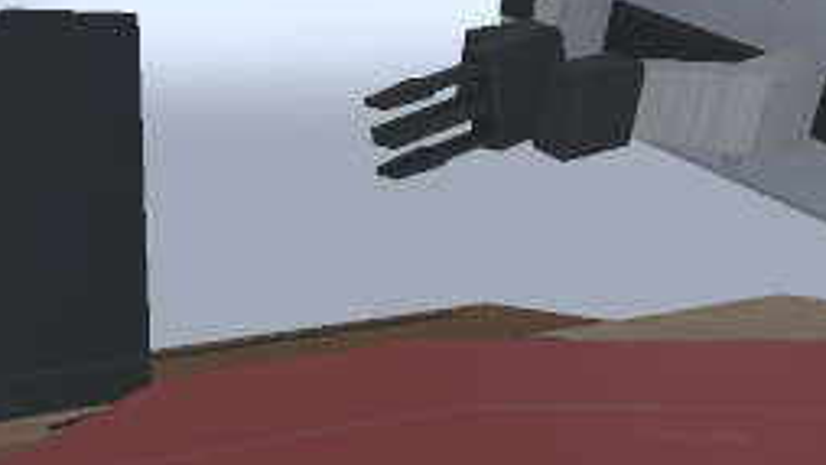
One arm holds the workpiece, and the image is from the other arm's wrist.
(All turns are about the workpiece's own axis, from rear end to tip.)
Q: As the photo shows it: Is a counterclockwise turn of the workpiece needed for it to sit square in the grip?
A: No
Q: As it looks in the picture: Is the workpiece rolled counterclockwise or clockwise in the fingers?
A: Counterclockwise
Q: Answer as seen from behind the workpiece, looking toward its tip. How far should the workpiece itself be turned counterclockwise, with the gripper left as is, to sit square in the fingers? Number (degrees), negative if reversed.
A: 14
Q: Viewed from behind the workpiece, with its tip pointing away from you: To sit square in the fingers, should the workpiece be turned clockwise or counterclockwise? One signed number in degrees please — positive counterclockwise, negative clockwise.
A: 14
